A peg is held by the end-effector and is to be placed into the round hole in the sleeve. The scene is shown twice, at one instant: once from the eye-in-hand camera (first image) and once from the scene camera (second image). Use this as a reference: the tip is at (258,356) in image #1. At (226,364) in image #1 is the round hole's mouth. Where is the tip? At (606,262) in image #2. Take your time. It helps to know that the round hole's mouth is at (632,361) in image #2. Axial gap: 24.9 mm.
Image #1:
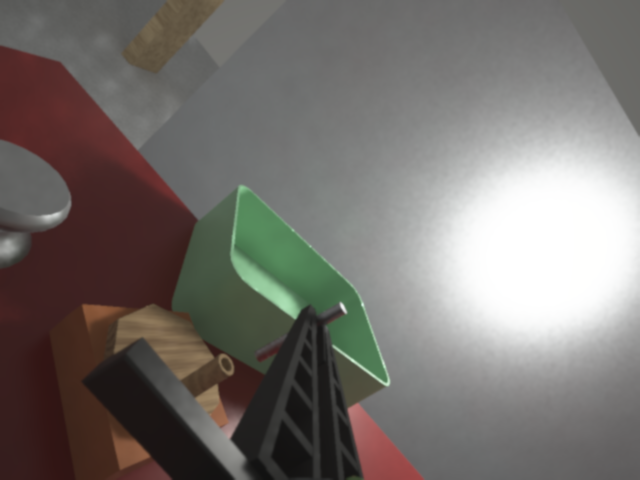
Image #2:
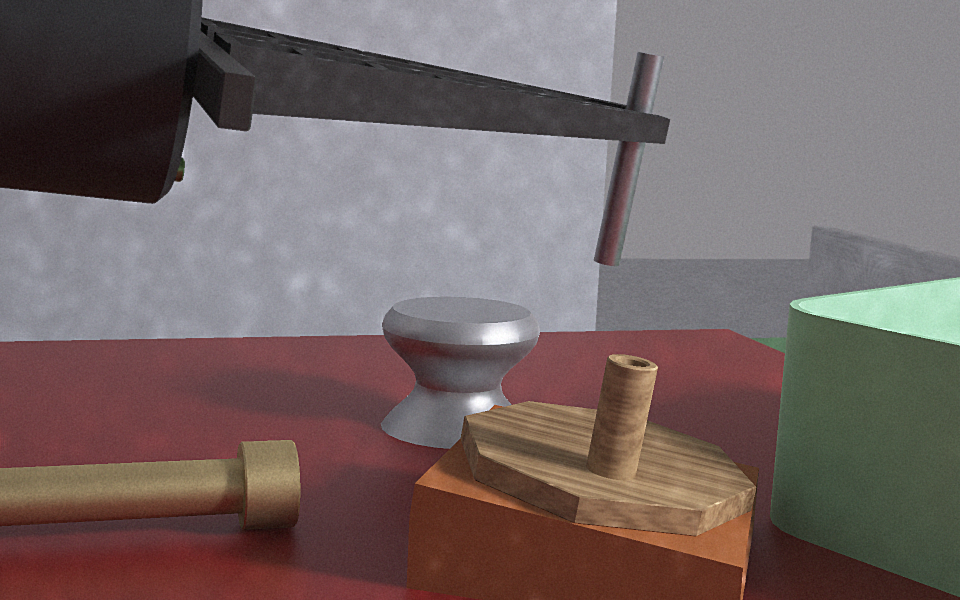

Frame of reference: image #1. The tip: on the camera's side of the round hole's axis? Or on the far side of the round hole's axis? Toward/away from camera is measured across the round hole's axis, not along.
camera's side
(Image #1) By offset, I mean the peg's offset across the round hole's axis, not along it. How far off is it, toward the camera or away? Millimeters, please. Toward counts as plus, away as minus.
+12 mm
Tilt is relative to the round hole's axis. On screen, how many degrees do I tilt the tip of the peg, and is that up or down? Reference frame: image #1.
2°, down
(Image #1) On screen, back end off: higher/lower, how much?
Lower, 2°
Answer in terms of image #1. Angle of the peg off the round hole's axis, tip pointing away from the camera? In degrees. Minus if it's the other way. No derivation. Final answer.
-1
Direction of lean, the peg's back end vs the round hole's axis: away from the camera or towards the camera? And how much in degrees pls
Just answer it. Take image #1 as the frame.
1° away
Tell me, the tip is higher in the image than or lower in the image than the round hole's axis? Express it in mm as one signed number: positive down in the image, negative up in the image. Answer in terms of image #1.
6
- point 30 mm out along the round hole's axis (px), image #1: (268,336)
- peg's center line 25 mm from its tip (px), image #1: (298,333)
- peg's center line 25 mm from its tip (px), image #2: (627,163)
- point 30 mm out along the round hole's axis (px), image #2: (655,246)
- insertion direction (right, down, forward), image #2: [-0.17, 0.96, 0.21]
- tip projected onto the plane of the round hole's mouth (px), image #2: (587,358)
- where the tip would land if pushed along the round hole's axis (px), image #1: (220,380)
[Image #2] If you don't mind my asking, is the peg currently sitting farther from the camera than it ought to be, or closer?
closer
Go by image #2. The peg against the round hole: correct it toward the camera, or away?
away
